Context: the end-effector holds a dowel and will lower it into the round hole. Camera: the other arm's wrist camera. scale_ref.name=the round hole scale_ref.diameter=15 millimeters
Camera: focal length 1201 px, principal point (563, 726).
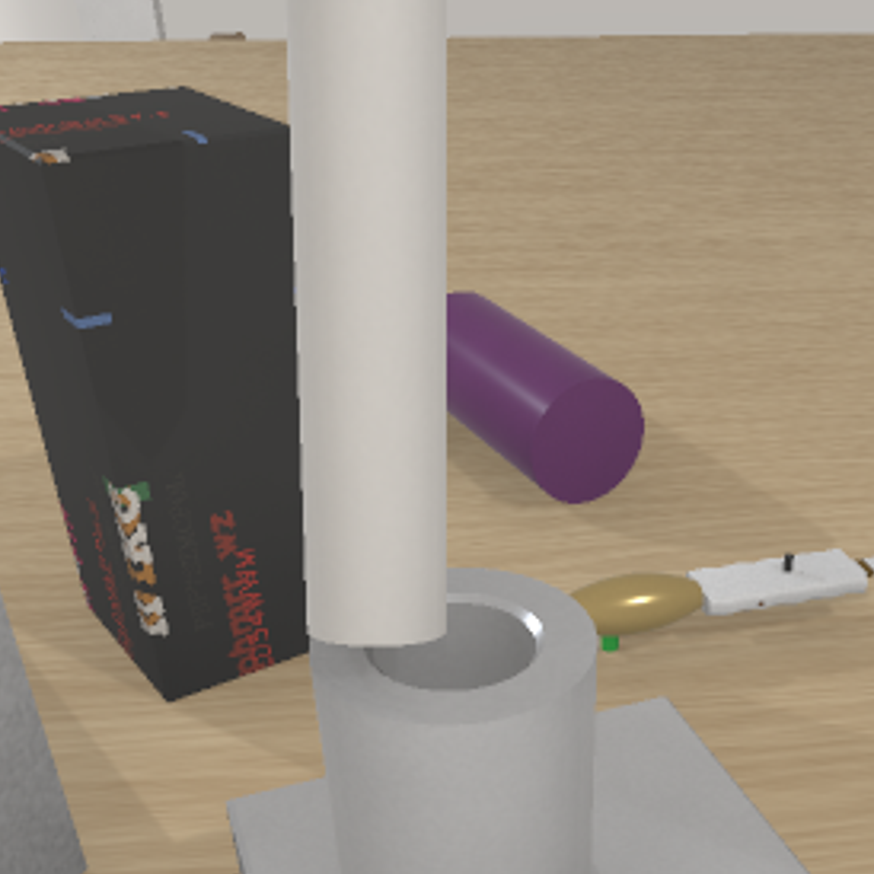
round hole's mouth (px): (454, 638)
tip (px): (377, 630)
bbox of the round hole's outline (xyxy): [372, 596, 536, 686]
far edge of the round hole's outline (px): (449, 596)
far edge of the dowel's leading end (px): (376, 616)
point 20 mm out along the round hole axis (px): (442, 432)
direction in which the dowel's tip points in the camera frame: [-0.03, 0.96, 0.29]
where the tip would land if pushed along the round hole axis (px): (379, 651)
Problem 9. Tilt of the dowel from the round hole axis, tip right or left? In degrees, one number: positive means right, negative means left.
-4
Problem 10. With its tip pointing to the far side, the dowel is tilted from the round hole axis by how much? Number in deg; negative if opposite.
-20
